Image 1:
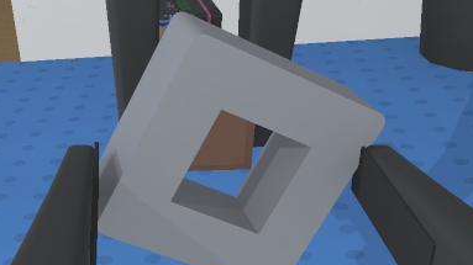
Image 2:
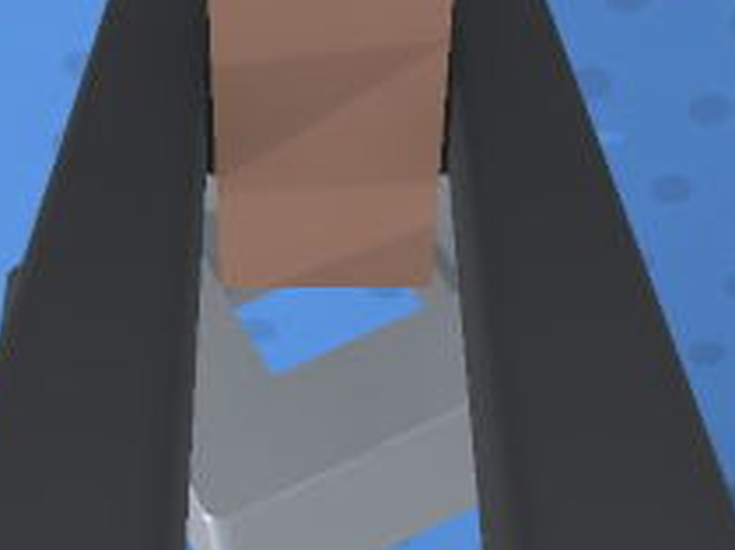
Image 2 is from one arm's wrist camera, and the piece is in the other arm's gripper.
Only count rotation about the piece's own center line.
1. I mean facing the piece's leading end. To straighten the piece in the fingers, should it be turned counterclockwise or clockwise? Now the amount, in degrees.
26 degrees clockwise
